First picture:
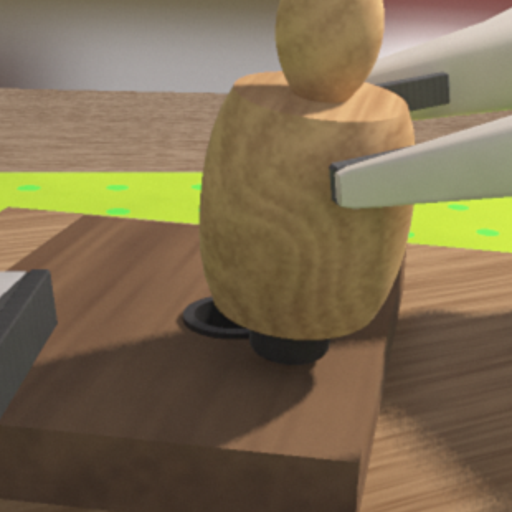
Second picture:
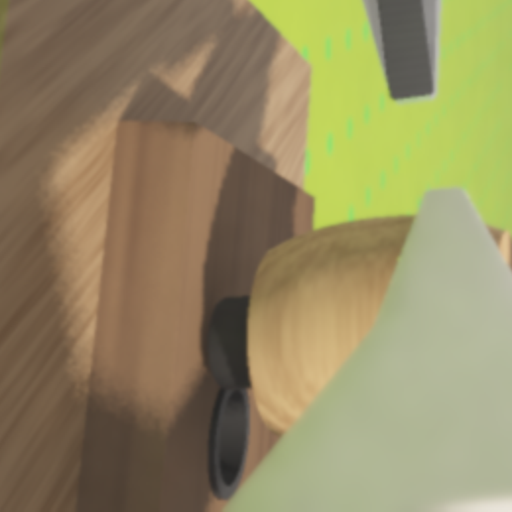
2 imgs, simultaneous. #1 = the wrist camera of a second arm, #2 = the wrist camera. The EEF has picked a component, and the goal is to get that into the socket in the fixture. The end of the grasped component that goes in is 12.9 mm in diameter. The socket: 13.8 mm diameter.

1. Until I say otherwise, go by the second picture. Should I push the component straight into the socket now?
Not yet. Tilt the component's rear end 5° down in the image and 5° farther from the camera, pivoting on its tip. Shift the component 13.1 mm down in the image and 12.3 mm farther from the camera. Then push it straight in.

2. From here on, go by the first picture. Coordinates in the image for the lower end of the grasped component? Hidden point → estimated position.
[289, 344]

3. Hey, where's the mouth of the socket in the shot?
[234, 312]

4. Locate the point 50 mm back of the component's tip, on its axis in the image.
[328, 39]

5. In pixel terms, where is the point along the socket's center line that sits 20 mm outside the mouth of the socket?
[238, 202]

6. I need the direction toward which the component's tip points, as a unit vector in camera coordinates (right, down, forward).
[-0.14, 0.95, 0.29]

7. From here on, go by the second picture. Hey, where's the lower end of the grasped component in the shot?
[224, 343]

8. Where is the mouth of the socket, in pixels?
[233, 437]

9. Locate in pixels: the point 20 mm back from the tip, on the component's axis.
[360, 335]

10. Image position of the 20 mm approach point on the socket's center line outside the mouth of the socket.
[366, 442]

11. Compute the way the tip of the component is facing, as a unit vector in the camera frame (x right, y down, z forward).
[-0.98, 0.10, 0.16]

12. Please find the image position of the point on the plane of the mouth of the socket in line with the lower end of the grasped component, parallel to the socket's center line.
[216, 343]

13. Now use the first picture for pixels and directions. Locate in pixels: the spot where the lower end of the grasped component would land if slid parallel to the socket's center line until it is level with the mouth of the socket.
[288, 351]
